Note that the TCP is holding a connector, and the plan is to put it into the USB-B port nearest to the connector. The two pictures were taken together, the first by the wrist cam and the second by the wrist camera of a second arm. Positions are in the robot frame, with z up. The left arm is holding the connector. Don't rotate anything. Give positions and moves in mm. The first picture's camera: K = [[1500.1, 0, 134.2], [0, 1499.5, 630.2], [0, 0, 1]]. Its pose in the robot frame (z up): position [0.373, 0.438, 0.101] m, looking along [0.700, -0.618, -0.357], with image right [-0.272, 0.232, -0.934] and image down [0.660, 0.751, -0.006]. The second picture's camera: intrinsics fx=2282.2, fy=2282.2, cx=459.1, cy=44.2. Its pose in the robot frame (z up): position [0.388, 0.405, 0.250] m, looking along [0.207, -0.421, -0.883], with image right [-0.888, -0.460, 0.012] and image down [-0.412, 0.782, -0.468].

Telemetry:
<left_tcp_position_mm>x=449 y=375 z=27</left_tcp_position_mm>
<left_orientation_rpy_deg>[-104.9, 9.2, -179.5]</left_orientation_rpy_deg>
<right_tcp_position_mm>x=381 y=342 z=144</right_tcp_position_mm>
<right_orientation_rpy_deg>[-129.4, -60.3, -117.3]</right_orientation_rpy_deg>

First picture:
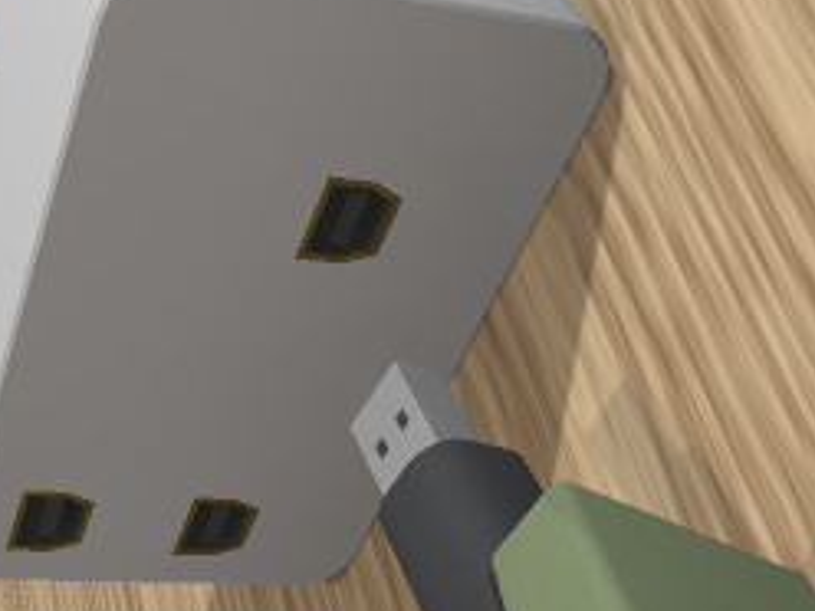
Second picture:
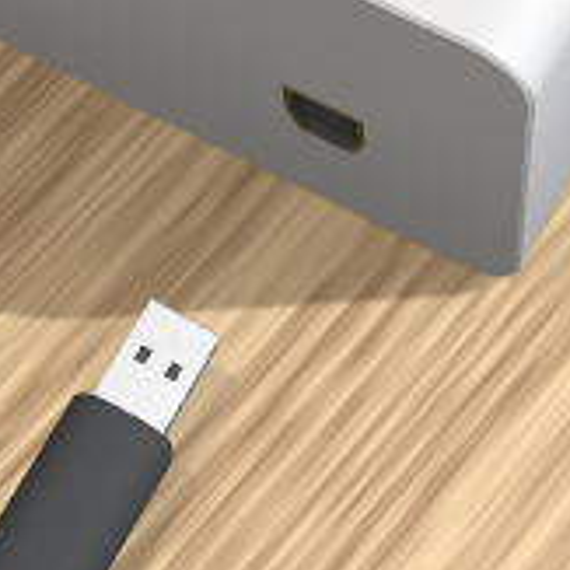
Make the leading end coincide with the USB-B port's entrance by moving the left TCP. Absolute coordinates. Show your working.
Now at x=449 y=375 z=27
Move by x=0 y=-29 z=-5
x: 449 + 0 = 449
y: 375 - 29 = 346
z: 27 - 5 = 22
Answer: x=449 y=346 z=22
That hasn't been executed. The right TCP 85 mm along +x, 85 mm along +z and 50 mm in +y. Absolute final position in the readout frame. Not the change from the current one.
x=466 y=392 z=229
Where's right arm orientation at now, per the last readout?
[-129.4, -60.3, -117.3]
